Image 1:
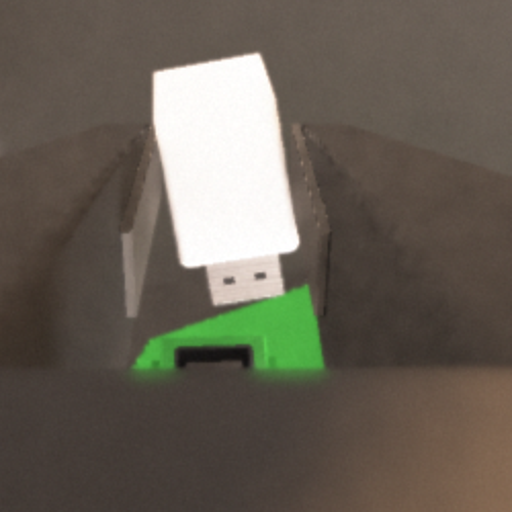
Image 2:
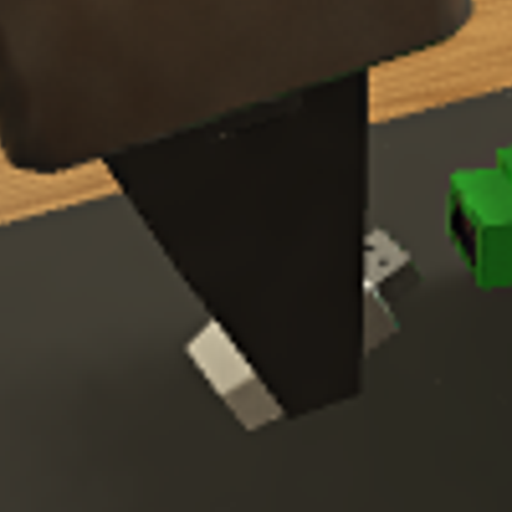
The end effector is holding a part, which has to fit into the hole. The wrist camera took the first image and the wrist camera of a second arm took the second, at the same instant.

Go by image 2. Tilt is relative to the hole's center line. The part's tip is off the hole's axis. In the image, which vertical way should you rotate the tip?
Down

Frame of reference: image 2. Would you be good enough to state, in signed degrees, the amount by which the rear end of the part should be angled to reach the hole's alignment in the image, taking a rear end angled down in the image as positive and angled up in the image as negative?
-28.5°

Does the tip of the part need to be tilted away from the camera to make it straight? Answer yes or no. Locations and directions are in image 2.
yes

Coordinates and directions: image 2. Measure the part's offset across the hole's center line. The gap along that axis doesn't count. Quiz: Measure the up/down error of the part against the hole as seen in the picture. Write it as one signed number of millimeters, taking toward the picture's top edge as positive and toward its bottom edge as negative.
-2.0 mm

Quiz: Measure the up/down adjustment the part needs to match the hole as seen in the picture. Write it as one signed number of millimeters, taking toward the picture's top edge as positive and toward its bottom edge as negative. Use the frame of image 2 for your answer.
+2.0 mm

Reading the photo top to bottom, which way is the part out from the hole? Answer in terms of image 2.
Toward the bottom

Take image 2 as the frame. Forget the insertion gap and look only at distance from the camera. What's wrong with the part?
Too far from the camera.

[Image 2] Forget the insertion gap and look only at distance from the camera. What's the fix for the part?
Move it toward the camera.

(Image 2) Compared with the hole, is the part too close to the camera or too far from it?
Too far
